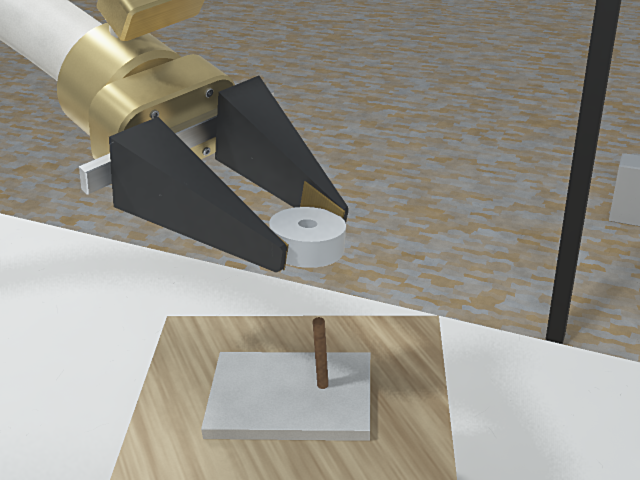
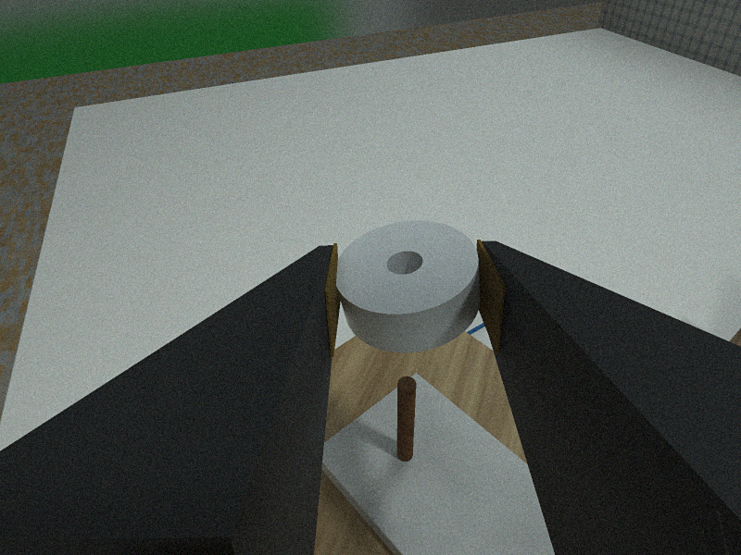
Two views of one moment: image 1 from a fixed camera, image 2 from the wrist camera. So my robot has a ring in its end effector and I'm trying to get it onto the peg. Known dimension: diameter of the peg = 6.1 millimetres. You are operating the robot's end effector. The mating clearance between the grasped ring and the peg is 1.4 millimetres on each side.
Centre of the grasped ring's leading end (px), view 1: (306, 249)
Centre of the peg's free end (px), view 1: (318, 321)
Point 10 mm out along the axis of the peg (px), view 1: (317, 305)
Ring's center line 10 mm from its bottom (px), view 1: (307, 230)
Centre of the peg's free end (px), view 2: (406, 383)
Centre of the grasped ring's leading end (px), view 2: (411, 301)
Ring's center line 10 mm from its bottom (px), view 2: (406, 272)
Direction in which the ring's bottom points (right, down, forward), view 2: [0.18, 0.75, 0.64]
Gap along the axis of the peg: 4.13 cm
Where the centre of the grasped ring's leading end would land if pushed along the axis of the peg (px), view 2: (408, 396)
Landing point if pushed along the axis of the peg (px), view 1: (311, 317)

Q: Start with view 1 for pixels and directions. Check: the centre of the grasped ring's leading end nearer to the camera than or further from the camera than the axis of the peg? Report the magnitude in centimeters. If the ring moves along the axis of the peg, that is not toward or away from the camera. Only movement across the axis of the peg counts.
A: 0.34 cm further

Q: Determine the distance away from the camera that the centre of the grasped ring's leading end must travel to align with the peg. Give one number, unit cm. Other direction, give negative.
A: -0.34

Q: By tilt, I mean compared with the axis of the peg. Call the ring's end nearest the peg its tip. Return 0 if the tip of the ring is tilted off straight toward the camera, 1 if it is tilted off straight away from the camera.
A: 0

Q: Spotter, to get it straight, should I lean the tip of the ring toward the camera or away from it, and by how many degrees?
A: Away from the camera, 6°

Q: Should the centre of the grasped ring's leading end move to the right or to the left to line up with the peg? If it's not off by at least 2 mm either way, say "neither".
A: Right

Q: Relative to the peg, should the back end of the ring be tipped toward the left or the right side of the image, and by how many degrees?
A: Toward the left side, 6 degrees

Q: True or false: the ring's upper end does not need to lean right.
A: true
